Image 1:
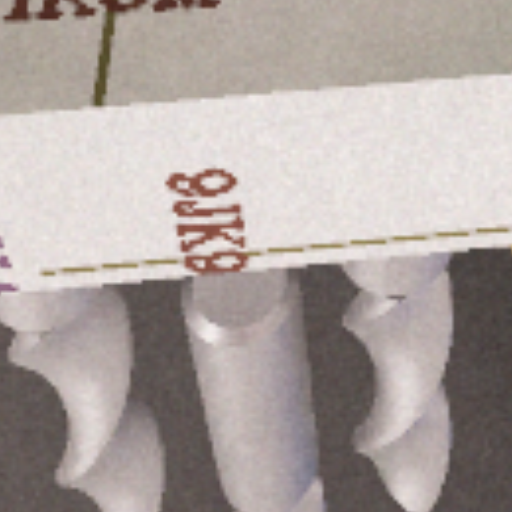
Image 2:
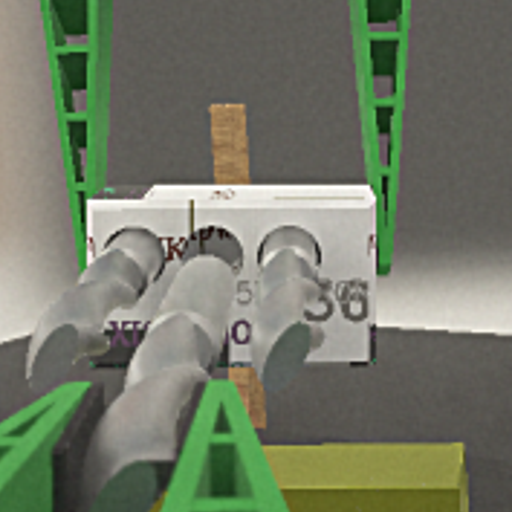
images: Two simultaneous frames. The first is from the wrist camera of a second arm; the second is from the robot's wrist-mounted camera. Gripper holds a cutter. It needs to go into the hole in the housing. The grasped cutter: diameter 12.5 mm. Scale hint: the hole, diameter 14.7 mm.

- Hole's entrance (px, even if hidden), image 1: (206, 147)
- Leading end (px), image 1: (239, 281)
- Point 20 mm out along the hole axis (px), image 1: (224, 253)
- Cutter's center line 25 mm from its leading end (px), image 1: (256, 386)
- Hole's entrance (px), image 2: (211, 257)
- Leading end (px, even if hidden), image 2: (206, 284)
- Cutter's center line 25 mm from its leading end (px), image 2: (194, 315)
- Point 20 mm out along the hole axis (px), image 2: (204, 276)
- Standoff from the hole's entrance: 26.5 mm
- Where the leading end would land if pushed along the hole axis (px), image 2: (216, 258)
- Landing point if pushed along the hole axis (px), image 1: (216, 143)
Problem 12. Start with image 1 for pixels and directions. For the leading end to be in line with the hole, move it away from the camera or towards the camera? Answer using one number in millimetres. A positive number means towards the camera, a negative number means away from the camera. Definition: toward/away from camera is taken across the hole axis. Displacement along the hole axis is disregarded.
0.1
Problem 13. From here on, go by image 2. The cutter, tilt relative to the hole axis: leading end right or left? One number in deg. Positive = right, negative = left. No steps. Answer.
0.0
